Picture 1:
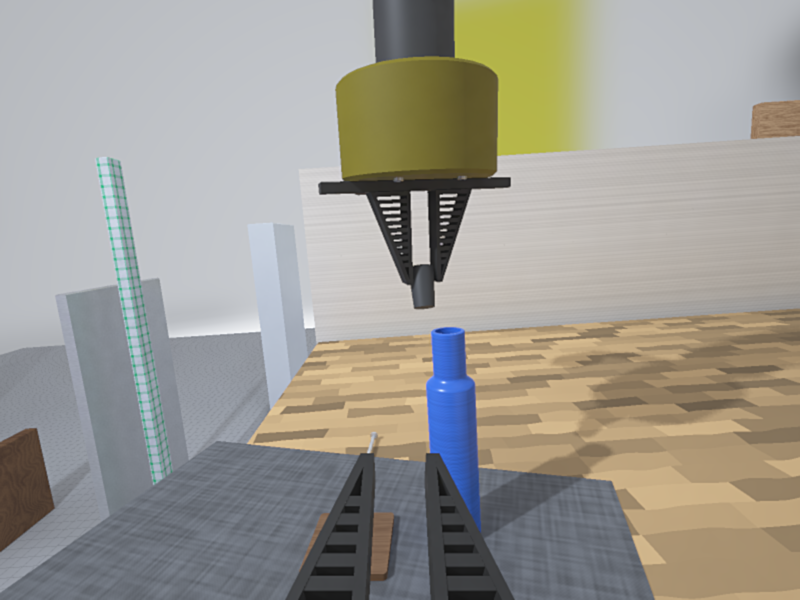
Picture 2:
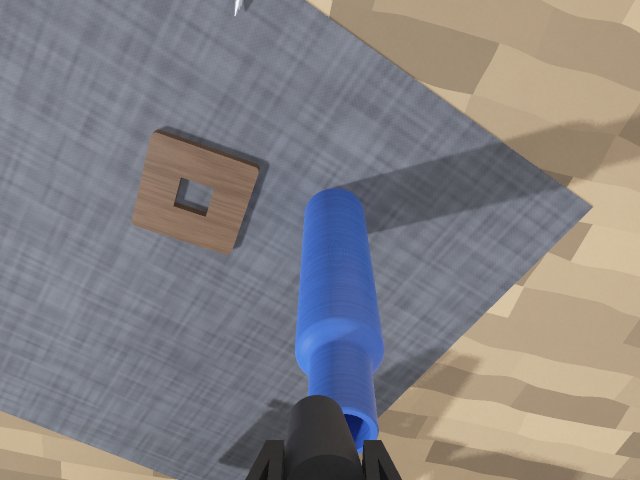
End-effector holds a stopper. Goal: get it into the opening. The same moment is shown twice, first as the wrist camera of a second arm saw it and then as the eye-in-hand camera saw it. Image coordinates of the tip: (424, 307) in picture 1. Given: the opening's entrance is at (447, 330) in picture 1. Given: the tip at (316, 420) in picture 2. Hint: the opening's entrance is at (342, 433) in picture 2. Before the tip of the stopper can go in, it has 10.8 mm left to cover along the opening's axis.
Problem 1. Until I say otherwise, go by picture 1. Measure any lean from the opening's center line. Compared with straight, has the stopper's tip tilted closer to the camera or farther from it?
Closer to the camera.
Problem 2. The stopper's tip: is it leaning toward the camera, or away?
toward
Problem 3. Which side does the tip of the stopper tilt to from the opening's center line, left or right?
Right
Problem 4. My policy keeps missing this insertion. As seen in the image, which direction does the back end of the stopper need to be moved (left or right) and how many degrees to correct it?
Right, 2 degrees
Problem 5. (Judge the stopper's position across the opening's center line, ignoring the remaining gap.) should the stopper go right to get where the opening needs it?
yes
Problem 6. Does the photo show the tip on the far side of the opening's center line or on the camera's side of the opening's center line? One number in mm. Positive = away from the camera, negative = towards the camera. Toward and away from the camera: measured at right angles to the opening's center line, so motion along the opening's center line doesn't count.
13.3
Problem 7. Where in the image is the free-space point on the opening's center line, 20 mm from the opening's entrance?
(445, 293)
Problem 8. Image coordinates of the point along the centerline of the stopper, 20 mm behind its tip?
(421, 273)
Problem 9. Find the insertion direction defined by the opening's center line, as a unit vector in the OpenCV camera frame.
[0.07, 0.99, 0.16]
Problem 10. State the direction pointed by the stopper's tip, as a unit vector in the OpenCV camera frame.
[0.08, 0.98, -0.18]
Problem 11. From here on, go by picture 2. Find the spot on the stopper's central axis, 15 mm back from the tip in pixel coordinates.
(321, 463)
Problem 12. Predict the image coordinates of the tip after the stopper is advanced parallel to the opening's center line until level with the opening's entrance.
(316, 384)
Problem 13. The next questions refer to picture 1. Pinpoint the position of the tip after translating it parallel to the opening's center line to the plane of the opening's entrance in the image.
(425, 326)
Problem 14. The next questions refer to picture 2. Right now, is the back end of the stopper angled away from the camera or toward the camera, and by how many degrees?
Toward the camera, 19 degrees
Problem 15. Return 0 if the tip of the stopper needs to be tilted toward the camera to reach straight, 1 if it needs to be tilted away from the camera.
0
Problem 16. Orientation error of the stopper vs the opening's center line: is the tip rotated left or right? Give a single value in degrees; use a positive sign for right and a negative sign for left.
-5
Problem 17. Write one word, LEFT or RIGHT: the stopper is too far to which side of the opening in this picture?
LEFT
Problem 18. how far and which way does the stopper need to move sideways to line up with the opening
6.1 mm right
